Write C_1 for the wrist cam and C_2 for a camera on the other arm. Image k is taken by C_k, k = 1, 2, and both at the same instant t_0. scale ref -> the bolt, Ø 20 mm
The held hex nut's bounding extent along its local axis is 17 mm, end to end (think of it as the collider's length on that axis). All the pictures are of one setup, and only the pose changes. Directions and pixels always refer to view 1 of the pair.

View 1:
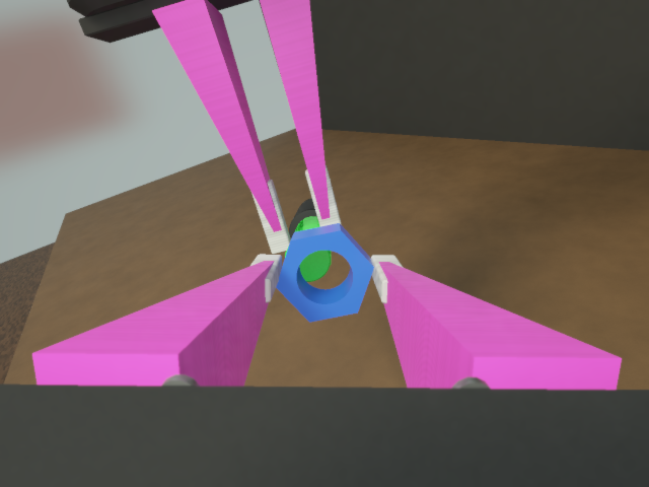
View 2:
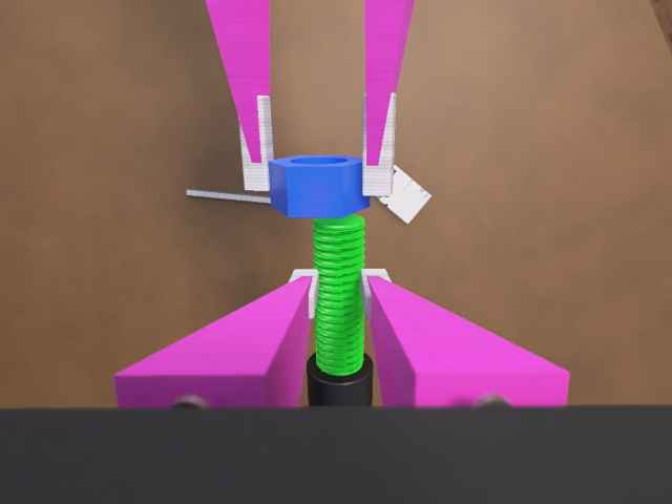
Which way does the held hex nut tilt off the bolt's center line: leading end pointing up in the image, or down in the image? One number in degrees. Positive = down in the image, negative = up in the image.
0

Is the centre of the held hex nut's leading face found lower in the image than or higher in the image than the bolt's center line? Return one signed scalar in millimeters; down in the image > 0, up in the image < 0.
1.0

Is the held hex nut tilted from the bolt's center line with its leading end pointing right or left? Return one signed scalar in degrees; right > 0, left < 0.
0
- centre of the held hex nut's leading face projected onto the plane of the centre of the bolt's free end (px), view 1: (325, 262)

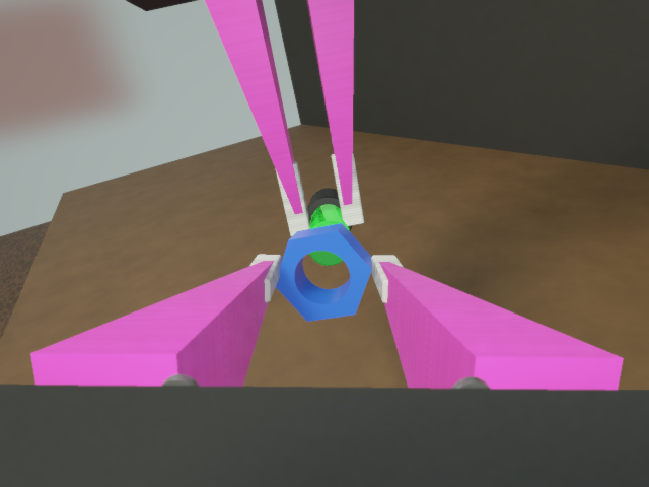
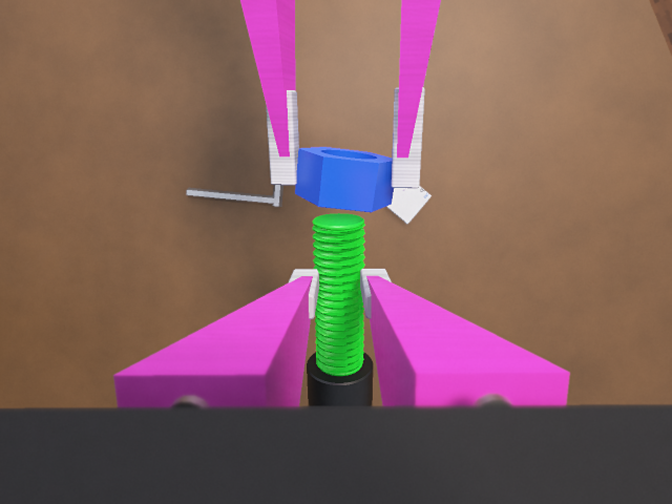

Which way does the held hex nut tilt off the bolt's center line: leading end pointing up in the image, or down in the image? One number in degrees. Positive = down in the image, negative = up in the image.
-1

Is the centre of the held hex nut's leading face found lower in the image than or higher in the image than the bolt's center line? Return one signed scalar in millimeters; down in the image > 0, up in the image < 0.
7.6

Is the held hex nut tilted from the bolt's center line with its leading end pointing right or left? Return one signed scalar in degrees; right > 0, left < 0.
7
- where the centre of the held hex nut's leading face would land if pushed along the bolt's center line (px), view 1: (327, 261)

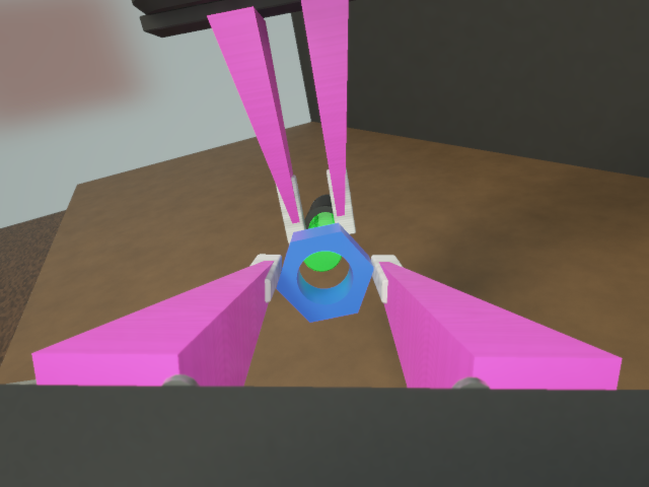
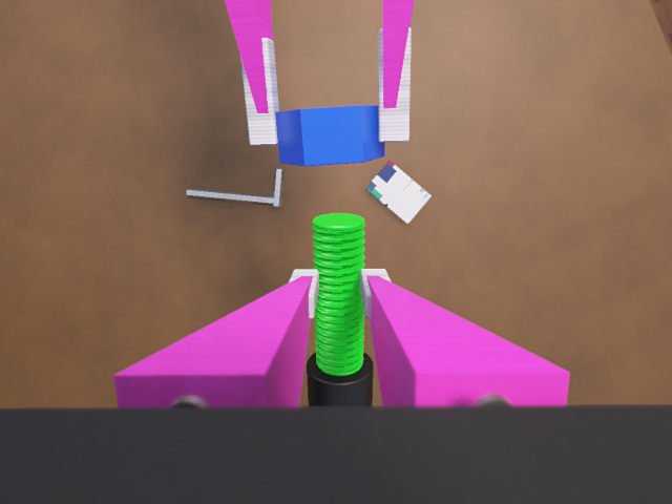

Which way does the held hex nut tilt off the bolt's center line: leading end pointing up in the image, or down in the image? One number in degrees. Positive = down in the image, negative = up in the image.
-1

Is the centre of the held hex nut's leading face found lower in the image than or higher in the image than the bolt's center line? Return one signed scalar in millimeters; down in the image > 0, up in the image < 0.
0.0

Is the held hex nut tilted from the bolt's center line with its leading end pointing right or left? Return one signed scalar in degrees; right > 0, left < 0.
-3
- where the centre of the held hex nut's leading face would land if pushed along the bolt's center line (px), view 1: (325, 252)

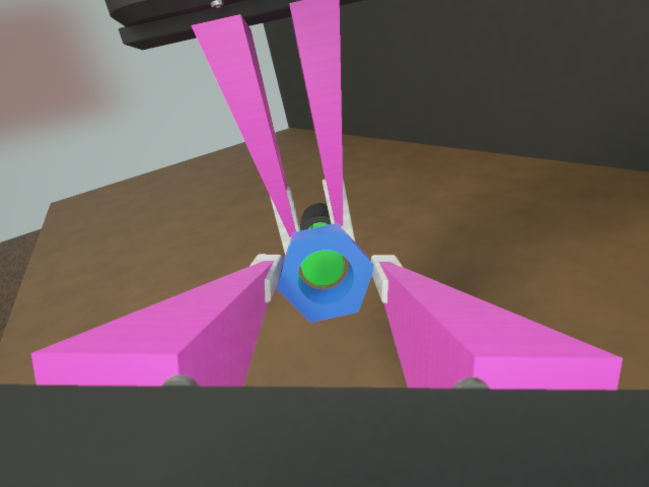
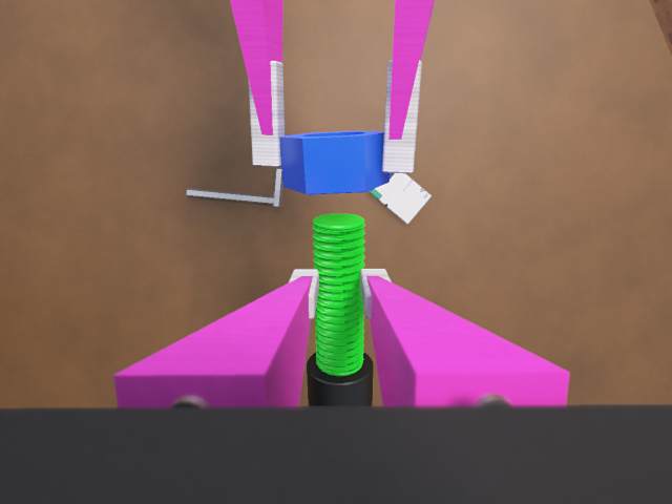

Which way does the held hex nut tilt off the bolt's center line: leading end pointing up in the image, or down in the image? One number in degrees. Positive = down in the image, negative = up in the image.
0

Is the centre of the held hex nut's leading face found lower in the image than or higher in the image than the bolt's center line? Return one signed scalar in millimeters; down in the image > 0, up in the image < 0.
-4.0

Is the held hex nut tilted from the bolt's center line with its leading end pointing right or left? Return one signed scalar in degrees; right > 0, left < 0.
-2
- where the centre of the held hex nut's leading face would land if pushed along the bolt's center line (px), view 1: (322, 257)

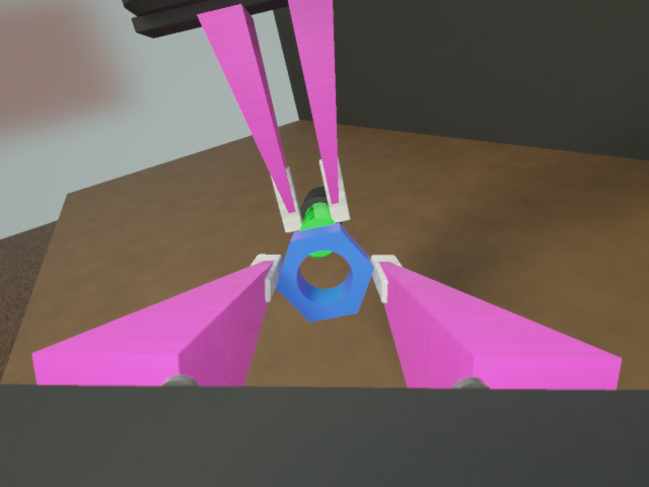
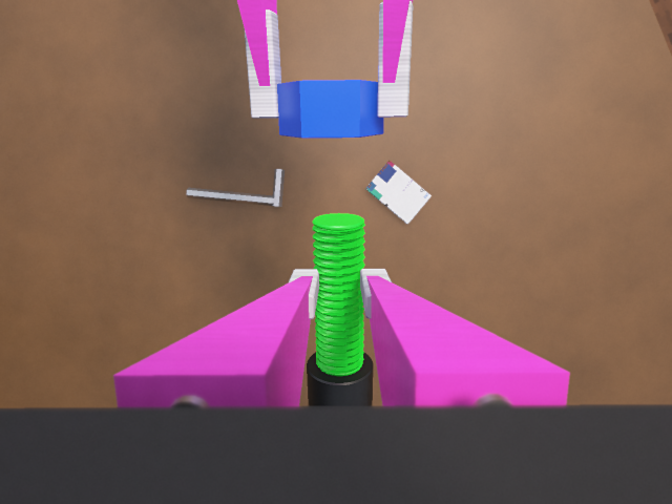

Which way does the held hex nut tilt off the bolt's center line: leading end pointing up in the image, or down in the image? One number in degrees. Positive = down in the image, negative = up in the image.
0

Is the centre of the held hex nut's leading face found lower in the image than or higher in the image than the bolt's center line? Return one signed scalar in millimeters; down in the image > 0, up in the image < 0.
4.5

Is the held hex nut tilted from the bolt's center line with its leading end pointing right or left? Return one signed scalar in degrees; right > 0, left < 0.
0
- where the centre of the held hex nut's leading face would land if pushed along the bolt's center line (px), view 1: (325, 247)

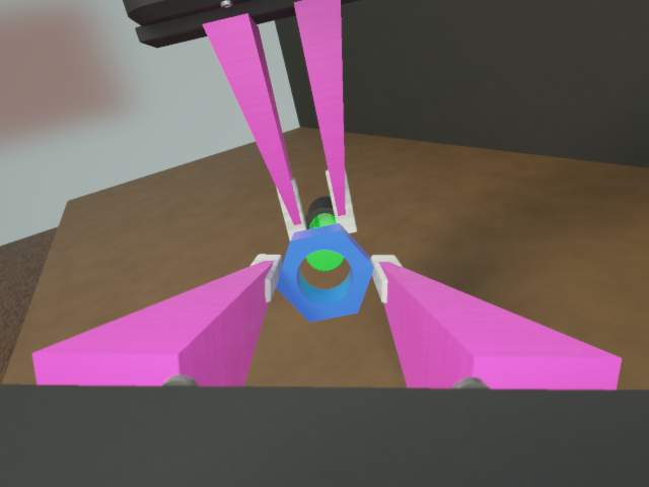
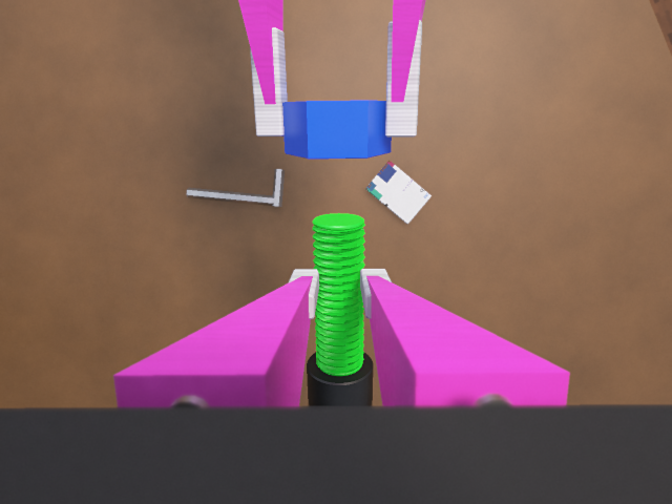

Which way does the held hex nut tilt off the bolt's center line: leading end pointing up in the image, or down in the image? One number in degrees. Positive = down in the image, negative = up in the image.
0

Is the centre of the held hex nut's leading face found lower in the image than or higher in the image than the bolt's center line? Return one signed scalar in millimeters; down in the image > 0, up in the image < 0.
0.0

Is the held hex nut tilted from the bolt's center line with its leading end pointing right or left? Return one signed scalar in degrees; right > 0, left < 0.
0
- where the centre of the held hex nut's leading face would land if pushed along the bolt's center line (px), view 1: (325, 251)
